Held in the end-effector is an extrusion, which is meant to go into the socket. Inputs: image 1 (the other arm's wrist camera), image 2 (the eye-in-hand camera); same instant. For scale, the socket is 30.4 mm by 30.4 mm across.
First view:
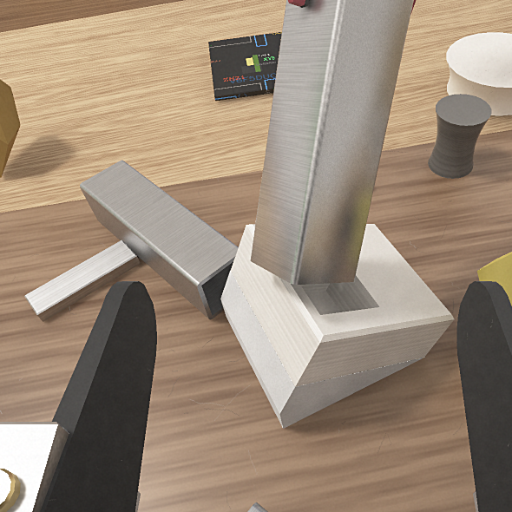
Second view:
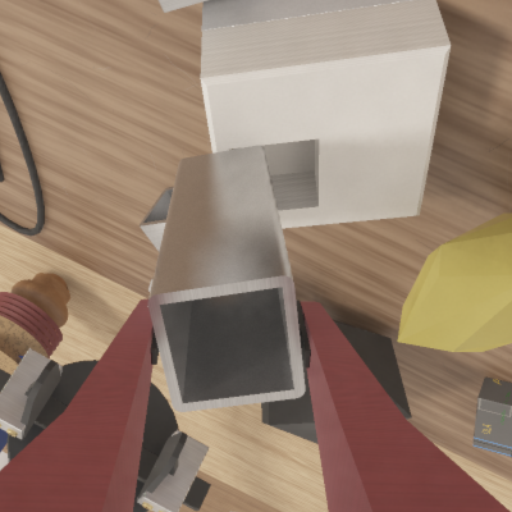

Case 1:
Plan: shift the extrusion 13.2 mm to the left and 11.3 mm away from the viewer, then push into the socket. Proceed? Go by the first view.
Not yet. That move goes the wrong way. Tilt the extrusion's rear end 15° to the right and 20° toward the viewer, pivoting on its tip. Turn it 2° clockwise, as seen from its rear end. Shift the extrusion 13.2 mm to the right and 11.3 mm away from the viewer. Then push it straight in.
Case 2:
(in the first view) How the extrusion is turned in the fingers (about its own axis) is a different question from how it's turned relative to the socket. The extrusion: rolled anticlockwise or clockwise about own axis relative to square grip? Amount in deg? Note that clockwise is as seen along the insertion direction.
anticlockwise, 10°
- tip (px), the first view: (301, 270)
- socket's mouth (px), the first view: (332, 284)
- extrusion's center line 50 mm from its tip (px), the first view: (325, 133)
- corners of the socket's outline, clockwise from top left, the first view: (285, 261), (343, 258), (379, 307), (320, 315)
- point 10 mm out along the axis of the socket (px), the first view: (342, 265)
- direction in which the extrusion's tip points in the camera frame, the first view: [-0.17, 0.93, 0.32]
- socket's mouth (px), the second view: (275, 179)
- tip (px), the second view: (227, 194)
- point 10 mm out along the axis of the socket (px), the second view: (276, 198)
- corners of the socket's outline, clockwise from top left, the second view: (228, 149), (319, 138), (318, 206), (237, 214)
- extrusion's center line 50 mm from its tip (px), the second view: (227, 248)
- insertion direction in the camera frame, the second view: [0.03, -0.84, 0.54]
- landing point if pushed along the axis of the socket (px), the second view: (227, 180)
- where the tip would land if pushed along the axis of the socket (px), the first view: (295, 284)
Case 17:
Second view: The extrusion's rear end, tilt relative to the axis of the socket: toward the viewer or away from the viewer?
toward
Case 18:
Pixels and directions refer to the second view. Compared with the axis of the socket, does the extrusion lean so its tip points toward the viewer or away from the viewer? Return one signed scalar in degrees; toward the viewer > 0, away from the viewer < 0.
-25
